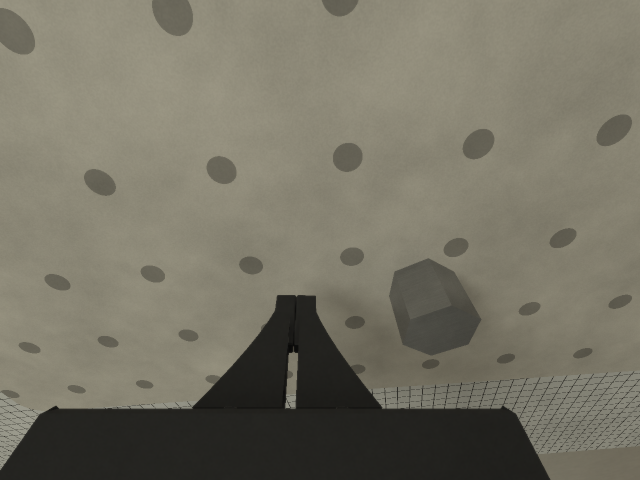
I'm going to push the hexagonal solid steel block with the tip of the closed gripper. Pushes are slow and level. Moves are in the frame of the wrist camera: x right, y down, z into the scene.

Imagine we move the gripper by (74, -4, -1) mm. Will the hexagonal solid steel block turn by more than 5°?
Yes

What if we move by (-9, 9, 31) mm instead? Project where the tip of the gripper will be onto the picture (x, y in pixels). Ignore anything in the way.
(285, 303)

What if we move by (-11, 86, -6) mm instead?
(273, 476)

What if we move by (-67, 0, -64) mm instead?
(58, 341)

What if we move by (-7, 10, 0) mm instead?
(282, 318)

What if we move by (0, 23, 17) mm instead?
(298, 333)
